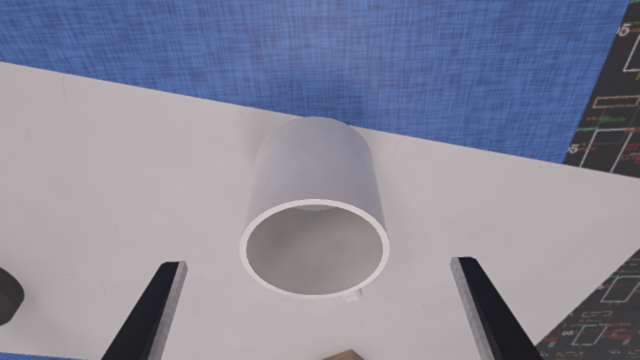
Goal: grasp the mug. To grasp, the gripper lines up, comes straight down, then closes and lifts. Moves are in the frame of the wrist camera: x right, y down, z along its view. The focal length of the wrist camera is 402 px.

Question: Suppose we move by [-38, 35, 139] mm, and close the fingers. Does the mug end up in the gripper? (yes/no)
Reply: no

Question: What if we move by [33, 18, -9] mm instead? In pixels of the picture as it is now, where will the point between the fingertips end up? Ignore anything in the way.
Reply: [426, 328]

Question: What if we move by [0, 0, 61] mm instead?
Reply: [319, 237]

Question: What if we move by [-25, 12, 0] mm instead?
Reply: [241, 300]

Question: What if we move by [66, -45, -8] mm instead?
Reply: [533, 120]
